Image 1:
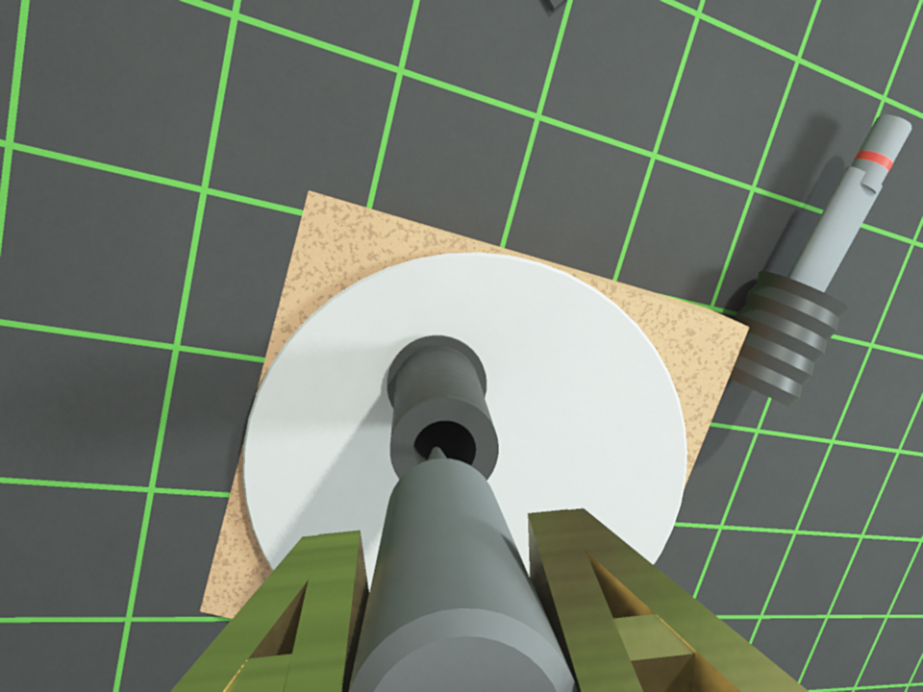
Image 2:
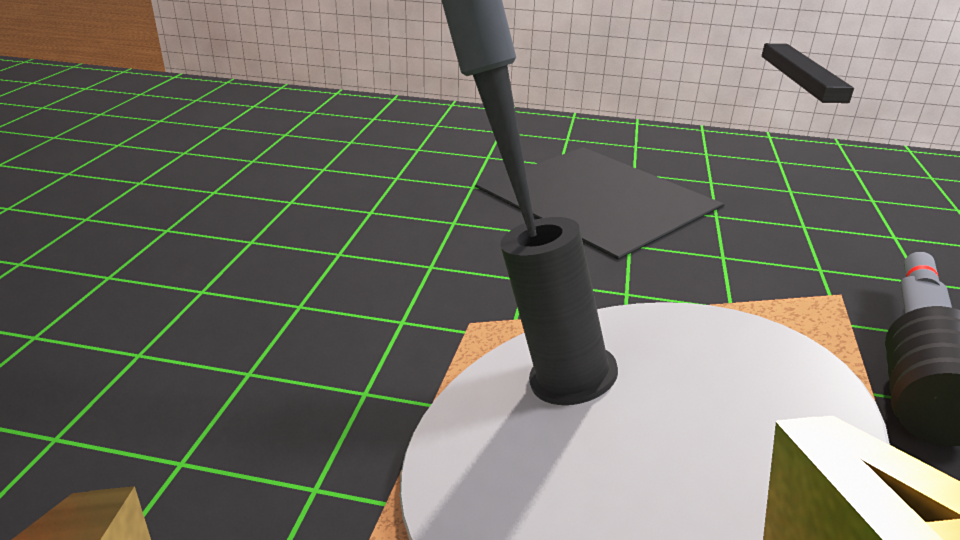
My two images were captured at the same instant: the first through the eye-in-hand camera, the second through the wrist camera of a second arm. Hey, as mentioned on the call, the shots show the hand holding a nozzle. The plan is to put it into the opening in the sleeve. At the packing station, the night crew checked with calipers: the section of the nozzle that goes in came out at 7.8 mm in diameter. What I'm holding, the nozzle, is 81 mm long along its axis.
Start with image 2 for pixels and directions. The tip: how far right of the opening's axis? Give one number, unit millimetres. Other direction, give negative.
-1.4
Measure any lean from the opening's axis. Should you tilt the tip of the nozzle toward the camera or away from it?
away
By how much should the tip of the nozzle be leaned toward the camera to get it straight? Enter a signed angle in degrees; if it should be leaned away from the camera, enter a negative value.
-12°
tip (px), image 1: x=436, y=451
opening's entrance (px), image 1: x=444, y=450
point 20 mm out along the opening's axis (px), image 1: x=450, y=503
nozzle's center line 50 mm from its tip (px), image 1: x=445, y=544
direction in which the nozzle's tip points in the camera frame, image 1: [-0.05, -0.02, 1.00]
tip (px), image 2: x=533, y=235
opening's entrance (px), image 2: x=539, y=235
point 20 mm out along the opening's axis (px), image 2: x=519, y=154
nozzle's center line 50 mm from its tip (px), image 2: x=474, y=12
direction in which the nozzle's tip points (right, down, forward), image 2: [0.27, 0.93, 0.25]
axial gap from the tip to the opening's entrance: 0.3 mm
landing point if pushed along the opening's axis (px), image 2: x=533, y=237
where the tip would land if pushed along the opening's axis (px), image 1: x=436, y=451
